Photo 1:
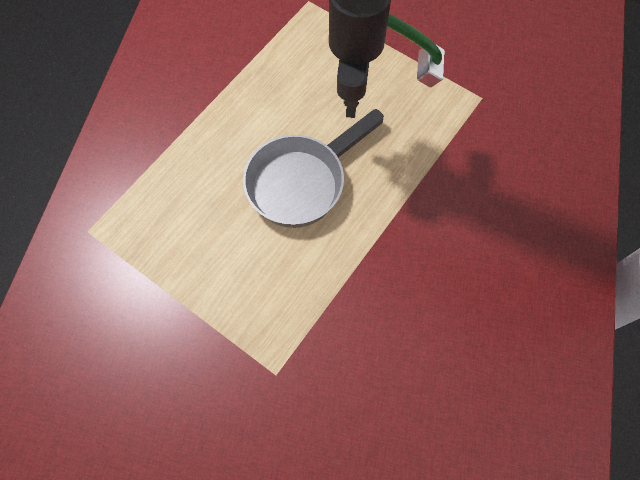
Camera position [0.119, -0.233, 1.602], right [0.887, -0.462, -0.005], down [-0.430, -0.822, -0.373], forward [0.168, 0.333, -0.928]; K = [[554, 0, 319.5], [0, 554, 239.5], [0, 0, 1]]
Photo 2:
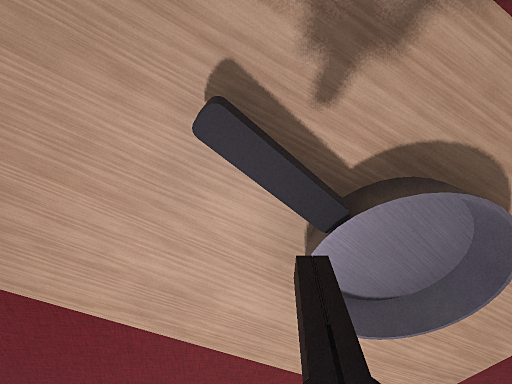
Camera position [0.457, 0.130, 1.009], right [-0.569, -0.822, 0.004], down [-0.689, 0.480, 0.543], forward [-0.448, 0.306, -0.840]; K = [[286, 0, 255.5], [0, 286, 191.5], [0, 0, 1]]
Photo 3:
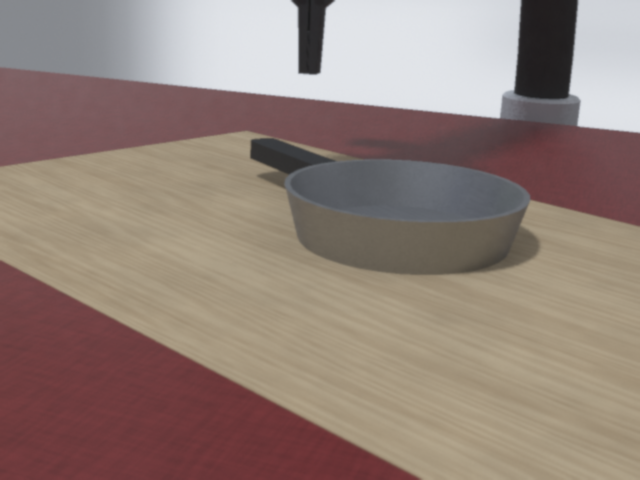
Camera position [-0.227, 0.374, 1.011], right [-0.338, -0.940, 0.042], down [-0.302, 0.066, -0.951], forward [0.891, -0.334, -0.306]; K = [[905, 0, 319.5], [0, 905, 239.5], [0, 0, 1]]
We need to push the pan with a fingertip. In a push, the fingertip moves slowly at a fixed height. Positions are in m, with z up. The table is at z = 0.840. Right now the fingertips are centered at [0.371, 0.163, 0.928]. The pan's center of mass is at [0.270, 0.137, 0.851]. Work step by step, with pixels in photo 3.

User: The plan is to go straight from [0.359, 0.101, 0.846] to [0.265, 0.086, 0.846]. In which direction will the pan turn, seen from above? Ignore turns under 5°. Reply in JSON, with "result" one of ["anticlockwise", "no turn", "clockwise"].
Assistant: Center of mass: [395, 219]
Path: [389, 188] to [469, 224]
Looking along the push, its line passes 0.049 m left of the center of mass.
Pushing on the left turns it clockwise.
Answer: {"result": "clockwise"}
